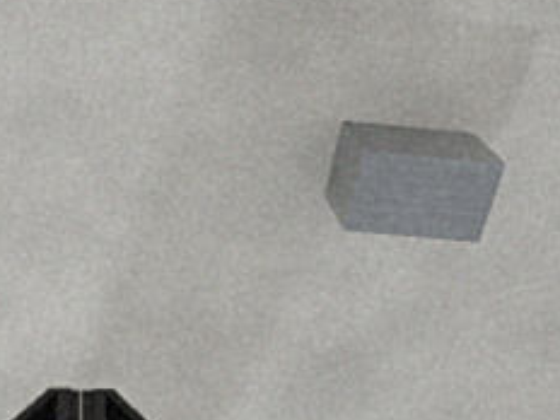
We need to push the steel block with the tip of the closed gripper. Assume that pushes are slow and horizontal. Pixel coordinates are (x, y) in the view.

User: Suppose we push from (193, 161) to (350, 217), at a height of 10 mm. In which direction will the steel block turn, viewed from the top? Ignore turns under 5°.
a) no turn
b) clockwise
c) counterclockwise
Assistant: c
